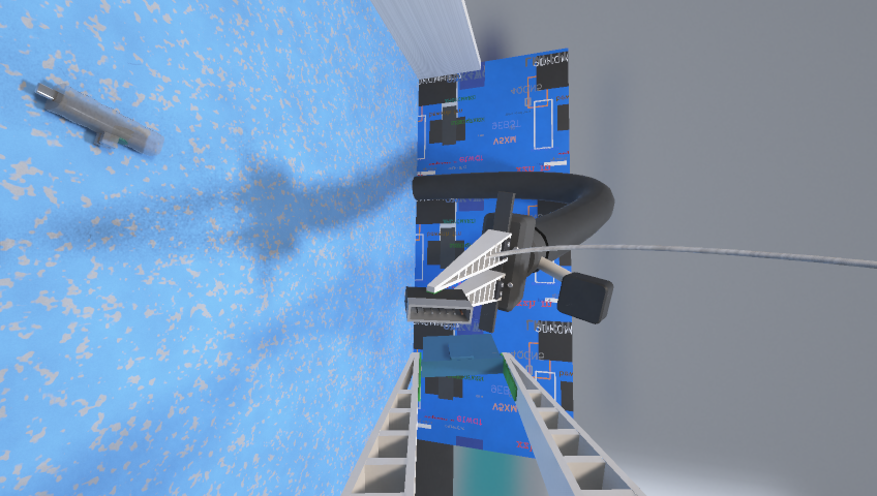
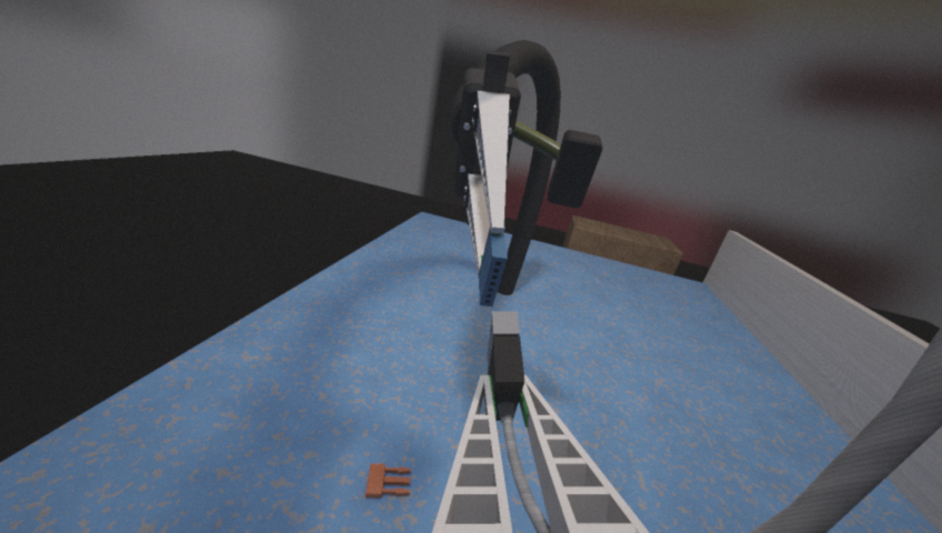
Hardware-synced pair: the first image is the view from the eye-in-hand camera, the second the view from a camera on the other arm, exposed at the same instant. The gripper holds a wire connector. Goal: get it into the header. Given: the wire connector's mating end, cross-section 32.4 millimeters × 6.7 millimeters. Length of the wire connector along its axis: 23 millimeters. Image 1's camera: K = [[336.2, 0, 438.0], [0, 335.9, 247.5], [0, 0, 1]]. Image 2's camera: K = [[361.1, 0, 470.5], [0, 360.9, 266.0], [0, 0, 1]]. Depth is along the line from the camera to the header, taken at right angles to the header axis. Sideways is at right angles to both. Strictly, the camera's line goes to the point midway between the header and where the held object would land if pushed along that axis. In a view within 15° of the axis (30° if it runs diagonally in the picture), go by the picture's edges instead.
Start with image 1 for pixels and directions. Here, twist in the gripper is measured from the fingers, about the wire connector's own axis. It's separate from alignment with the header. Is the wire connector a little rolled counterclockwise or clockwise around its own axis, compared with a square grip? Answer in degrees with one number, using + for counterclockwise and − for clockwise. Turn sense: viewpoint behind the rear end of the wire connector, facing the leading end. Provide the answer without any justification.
3
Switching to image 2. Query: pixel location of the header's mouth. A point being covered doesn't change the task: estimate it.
[501, 334]
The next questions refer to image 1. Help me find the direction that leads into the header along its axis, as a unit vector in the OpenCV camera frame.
[-0.15, -0.22, 0.96]
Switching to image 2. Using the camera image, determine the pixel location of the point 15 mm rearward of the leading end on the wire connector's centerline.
[491, 262]
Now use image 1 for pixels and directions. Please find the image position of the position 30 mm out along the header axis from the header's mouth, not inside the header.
[450, 341]
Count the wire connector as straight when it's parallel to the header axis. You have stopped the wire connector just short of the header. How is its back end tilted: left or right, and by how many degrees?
Left, 6°
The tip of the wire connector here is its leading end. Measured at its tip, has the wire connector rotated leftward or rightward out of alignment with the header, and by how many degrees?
Rightward, 6°
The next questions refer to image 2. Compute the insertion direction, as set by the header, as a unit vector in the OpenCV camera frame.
[0.00, 0.75, -0.67]
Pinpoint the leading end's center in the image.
[492, 283]
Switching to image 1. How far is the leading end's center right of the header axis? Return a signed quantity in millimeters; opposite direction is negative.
2.9
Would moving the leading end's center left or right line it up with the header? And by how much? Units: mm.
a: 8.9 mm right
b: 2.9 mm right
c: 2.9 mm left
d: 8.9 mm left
c
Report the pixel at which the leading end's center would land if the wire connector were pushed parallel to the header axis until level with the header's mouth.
[448, 319]
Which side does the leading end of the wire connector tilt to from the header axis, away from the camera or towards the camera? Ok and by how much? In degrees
3° away
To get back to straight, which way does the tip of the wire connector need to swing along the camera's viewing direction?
Toward the camera
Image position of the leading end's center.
[457, 341]
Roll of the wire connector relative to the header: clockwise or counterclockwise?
Counterclockwise
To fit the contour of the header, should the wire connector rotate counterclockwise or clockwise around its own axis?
Clockwise
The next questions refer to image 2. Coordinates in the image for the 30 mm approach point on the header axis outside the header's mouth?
[497, 281]
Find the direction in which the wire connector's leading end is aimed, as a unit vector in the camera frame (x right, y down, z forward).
[0.00, 0.67, -0.74]
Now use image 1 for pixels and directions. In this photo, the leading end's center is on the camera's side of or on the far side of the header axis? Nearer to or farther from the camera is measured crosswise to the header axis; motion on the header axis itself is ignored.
Far side
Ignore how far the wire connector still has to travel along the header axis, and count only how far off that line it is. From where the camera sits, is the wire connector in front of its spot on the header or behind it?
behind
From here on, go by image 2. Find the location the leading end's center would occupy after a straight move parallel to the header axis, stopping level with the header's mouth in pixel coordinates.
[495, 329]
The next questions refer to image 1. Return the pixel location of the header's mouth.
[440, 314]
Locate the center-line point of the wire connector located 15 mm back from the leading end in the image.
[460, 357]
